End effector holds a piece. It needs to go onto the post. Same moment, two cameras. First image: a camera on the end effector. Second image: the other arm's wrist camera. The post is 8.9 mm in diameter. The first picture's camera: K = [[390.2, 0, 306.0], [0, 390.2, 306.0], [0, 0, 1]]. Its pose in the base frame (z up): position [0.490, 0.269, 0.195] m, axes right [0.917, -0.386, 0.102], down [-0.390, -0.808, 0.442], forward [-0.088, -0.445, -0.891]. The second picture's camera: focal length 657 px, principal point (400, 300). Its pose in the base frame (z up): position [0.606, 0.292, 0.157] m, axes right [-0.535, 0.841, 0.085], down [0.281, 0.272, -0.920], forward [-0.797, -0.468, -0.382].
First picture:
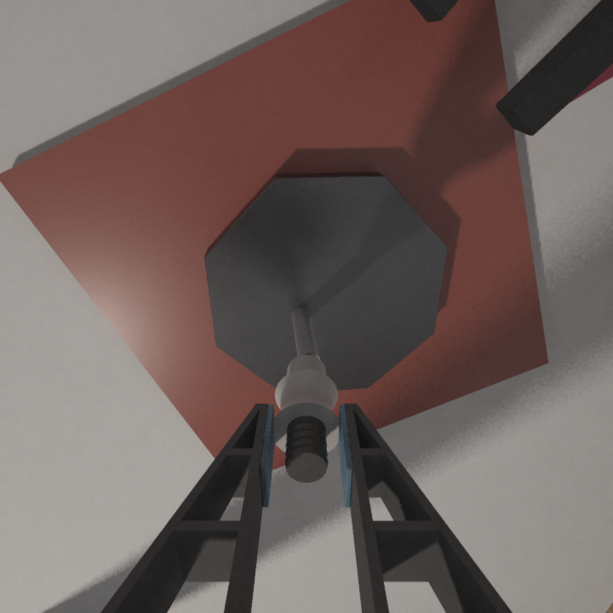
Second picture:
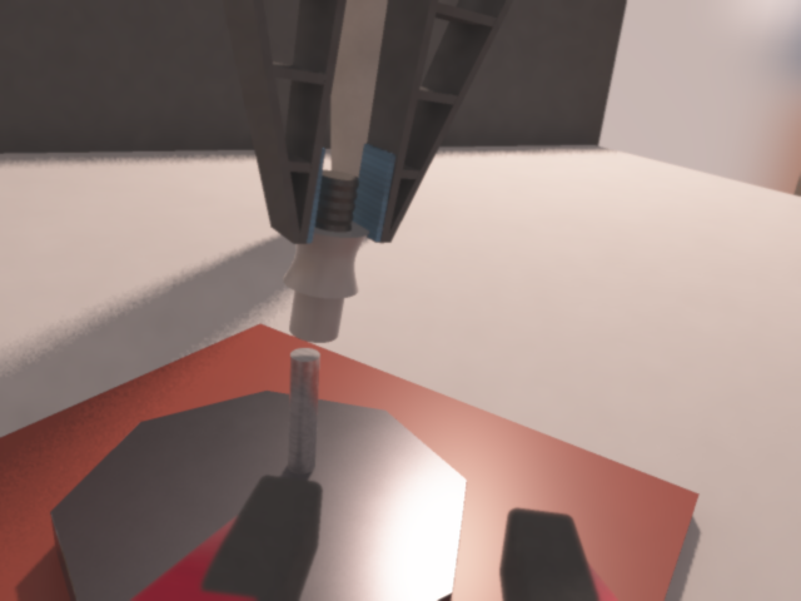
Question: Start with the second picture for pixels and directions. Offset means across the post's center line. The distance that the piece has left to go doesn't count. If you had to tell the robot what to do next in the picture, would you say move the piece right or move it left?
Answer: I'd say move it left.
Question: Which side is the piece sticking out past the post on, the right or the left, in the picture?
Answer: right
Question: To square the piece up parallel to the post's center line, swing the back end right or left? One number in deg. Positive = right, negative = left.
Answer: -6
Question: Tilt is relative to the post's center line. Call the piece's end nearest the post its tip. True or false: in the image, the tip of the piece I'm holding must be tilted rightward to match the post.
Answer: True
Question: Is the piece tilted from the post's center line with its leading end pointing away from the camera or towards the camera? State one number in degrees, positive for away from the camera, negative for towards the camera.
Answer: -1
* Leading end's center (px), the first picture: (306, 370)
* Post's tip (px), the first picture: (309, 361)
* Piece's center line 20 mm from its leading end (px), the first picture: (306, 404)
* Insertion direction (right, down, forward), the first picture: [-0.10, -0.44, 0.89]
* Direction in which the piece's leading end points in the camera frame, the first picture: [0.00, -0.42, 0.91]
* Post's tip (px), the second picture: (305, 354)
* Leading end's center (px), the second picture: (313, 332)
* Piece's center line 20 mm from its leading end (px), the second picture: (323, 269)
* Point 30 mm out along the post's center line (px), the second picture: (308, 260)
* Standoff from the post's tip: 7.5 mm
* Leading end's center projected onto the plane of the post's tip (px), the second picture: (312, 354)
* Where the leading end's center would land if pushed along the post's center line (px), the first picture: (304, 359)
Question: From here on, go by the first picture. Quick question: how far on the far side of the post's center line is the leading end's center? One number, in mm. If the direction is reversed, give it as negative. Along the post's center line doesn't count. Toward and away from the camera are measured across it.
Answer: -1.4
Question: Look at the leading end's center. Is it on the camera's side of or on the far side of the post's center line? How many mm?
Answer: 1.4 mm to the camera's side
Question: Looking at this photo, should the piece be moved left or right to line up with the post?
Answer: It should be moved right.
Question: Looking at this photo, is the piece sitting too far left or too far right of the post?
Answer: It's sitting too far left.
